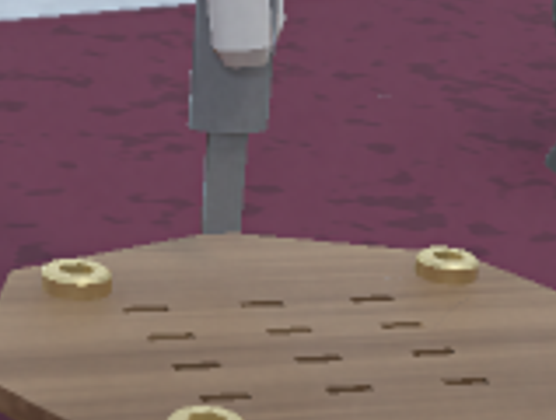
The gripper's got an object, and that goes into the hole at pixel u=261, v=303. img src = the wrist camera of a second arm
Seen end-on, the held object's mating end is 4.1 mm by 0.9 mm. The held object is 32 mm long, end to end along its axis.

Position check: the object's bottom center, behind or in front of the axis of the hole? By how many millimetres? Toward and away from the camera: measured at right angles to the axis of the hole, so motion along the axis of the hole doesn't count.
10 mm behind
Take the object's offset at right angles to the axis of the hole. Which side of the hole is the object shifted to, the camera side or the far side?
The far side, 10 mm.
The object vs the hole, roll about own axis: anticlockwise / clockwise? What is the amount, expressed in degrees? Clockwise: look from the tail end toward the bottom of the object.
Unclear from this view: somewhere between 23° clockwise and 18° anticlockwise. A closer look or another angle would help.
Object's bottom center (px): [220, 232]
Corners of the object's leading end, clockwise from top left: [200, 231], [237, 230], [240, 233], [202, 234]
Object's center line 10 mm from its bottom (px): [227, 140]
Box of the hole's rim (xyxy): [237, 300, 285, 307]
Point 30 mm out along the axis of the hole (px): [280, 9]
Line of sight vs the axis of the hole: 71°
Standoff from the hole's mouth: 4 mm
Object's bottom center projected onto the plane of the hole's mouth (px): [218, 269]
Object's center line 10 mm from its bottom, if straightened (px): [225, 139]
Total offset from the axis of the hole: 11 mm
